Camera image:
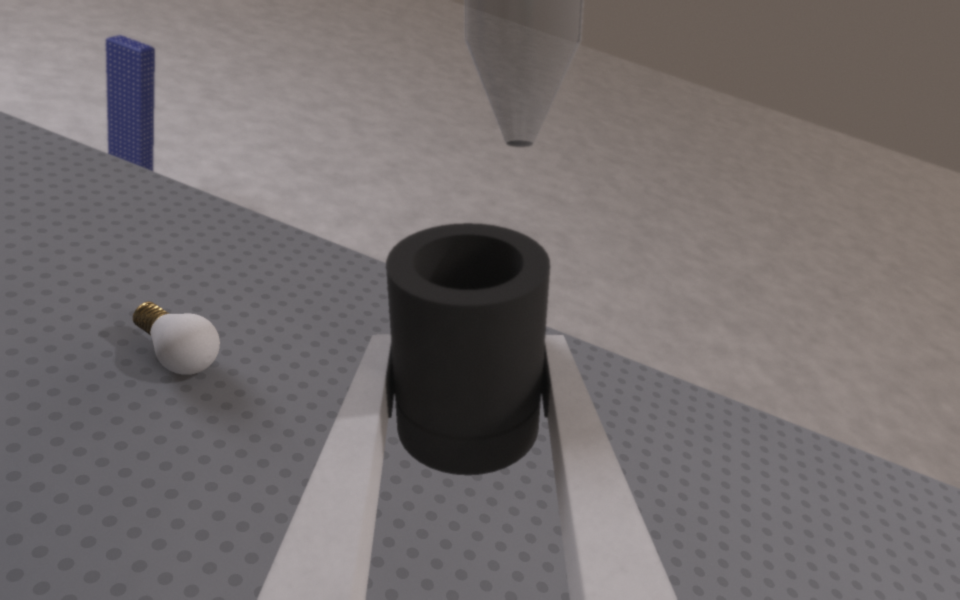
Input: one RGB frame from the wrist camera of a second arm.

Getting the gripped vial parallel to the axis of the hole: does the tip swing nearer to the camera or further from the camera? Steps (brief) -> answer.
Tip at (519, 143)
10 mm back along its center line: (521, 79)
If it were straight, that would be at (522, 81)
The difference has a component of 2.6 px further from the camera
At about 1.92 px/mm, that's 2.6 / 1.92 = 1.4 mm
Its back end leans asin(1.4 / 10) = 8° that way, so its tip points nearer to the camera
Answer: Further

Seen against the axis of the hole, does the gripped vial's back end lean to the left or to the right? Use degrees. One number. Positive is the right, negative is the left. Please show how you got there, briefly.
Tip at (519, 143)
10 mm back along its center line: (521, 79)
If it were straight, that would be at (522, 81)
The difference has a component of 0.4 px to the left
At about 6.45 px/mm, that's 0.4 / 6.45 = 0.1 mm
Its back end leans asin(0.1 / 10) = 1° that way, so its tip points to the right
Answer: -1

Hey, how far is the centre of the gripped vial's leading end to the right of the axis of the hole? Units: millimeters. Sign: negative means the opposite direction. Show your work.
Tip at (519, 143), hole at (468, 260)
Gap along the axis ≈ 28.0 mm
Pushed straight in, it lands at (513, 290)
Its miss has a component of 45.8 px to the right
Scale that way ≈ 5.31 px/mm
Offset = 45.8 / 5.31 = 8.6 mm
Answer: 8.6

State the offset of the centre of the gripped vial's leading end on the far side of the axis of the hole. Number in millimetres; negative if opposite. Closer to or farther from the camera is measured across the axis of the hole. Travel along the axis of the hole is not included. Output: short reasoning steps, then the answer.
Tip at (519, 143), hole at (468, 260)
Gap along the axis ≈ 28.0 mm
Pushed straight in, it lands at (513, 290)
Its miss has a component of 28.8 px nearer to the camera
Scale that way ≈ 2.74 px/mm
Offset = 28.8 / 2.74 = 10.5 mm
Answer: -10.5
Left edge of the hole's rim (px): (413, 259)
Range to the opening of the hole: 14.4 cm
